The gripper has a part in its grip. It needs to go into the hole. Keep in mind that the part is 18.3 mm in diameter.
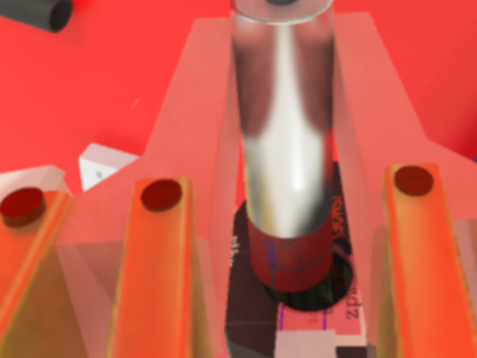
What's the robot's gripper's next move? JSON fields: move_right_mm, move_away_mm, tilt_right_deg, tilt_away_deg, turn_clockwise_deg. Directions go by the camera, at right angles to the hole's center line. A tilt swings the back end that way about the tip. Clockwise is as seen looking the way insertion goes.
{"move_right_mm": 3.9, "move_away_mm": -3.3, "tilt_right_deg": -3, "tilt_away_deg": 1, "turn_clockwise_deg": 0}
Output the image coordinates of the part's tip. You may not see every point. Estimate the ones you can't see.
[292, 256]
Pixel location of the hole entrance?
[310, 268]
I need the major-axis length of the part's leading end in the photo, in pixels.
81
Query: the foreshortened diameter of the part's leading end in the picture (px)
67
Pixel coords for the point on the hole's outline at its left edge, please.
[268, 274]
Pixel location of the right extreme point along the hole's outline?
[352, 262]
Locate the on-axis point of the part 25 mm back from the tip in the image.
[288, 172]
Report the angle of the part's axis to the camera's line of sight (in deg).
40
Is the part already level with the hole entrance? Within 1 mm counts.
yes
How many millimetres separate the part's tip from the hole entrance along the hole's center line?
0.6 mm
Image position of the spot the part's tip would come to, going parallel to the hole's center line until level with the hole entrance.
[292, 258]
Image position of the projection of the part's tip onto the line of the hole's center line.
[310, 266]
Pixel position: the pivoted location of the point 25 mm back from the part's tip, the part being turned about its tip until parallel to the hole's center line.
[281, 172]
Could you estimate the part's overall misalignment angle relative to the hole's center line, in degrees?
3
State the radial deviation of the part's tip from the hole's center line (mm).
5.1
